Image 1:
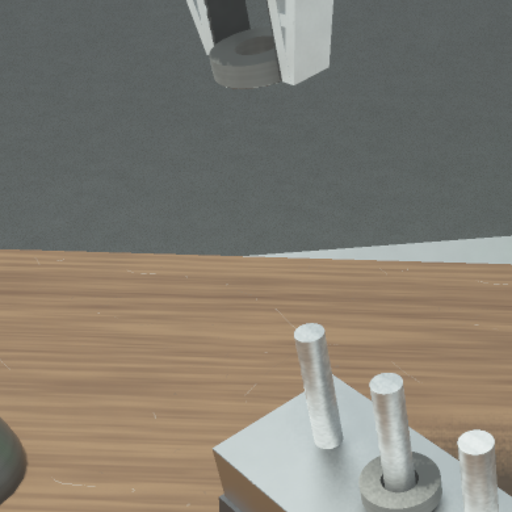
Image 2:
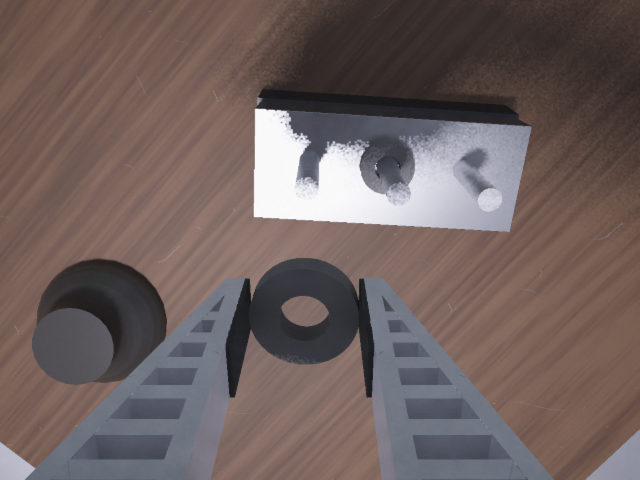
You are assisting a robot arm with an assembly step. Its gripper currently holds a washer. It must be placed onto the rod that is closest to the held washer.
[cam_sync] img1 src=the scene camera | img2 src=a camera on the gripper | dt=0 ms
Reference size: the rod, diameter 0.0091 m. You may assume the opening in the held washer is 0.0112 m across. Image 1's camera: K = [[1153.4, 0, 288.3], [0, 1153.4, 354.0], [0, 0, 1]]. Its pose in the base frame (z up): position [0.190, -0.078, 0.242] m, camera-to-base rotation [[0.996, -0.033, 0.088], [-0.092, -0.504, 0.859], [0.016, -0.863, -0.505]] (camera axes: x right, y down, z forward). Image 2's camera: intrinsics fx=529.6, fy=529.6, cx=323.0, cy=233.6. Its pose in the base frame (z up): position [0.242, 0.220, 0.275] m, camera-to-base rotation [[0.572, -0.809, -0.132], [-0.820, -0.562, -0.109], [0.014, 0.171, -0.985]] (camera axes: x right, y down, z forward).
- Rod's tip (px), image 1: (309, 332)
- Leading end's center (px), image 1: (261, 68)
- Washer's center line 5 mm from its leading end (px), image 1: (257, 48)
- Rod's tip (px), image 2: (306, 188)
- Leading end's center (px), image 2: (305, 305)
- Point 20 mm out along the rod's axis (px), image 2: (305, 206)
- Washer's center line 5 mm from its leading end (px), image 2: (304, 316)
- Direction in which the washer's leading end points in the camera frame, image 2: [0.04, -0.38, 0.92]
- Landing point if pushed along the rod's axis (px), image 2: (312, 191)
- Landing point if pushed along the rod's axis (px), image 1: (311, 337)
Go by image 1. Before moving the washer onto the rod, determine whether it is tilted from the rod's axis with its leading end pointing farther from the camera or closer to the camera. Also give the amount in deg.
Closer, 1.6°
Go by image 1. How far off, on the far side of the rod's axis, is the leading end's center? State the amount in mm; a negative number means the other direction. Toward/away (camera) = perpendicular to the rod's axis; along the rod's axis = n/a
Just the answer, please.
-2.5
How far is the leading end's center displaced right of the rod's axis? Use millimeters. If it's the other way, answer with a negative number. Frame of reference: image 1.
0.3
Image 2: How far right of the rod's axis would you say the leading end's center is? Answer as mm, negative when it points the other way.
2.3
